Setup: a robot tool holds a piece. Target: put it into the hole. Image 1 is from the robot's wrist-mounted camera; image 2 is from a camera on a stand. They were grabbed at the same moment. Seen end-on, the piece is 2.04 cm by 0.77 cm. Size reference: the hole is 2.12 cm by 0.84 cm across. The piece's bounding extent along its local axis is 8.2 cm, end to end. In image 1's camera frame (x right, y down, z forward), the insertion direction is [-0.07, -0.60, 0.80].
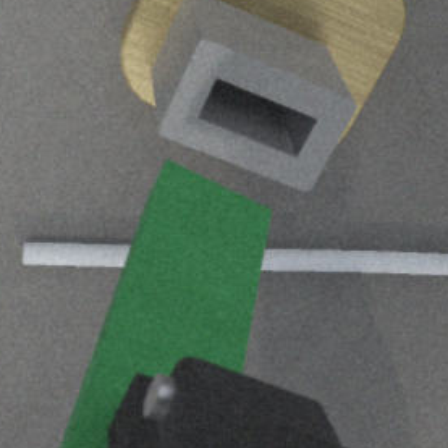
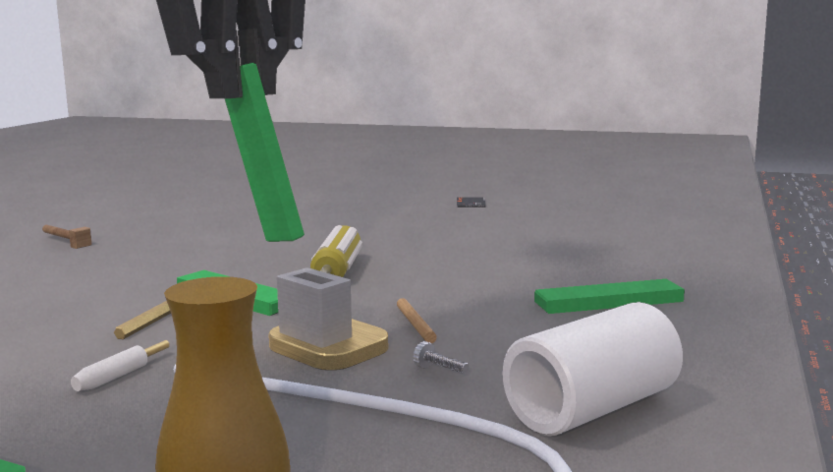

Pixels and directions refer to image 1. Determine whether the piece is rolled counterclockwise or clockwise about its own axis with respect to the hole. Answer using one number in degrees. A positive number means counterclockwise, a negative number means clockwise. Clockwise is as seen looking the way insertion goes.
0

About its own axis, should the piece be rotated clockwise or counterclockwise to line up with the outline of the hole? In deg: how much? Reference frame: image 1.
0°

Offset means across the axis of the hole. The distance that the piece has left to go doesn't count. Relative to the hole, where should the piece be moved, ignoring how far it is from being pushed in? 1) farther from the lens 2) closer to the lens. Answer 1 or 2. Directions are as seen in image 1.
2

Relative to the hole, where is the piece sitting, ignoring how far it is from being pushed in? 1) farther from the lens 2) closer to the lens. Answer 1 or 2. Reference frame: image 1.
1

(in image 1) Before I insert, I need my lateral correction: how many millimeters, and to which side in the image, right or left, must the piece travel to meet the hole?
11.8 mm, right

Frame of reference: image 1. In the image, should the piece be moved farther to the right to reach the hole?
Yes
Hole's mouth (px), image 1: (257, 118)
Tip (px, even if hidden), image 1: (211, 198)
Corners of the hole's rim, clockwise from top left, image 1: (216, 77), (317, 119), (297, 157), (197, 118)
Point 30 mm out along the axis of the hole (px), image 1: (281, 192)
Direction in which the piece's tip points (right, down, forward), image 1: [0.16, -0.63, 0.76]
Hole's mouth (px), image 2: (313, 278)
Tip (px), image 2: (285, 239)
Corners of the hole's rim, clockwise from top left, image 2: (292, 275), (305, 272), (334, 280), (321, 284)
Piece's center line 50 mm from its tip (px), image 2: (255, 136)
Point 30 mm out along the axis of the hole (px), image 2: (310, 217)
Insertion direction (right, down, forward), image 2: [0.01, 0.97, 0.24]
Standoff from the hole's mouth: 19.8 mm
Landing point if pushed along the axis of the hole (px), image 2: (287, 279)
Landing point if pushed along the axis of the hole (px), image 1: (200, 150)

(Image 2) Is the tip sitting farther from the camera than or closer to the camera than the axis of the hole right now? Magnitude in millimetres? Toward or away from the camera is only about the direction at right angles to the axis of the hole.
Closer, 0.6 mm

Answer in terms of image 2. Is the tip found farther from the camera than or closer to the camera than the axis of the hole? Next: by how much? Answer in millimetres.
Closer, 0.6 mm

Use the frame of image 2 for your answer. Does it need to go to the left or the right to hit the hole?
right

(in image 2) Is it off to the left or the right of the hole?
left
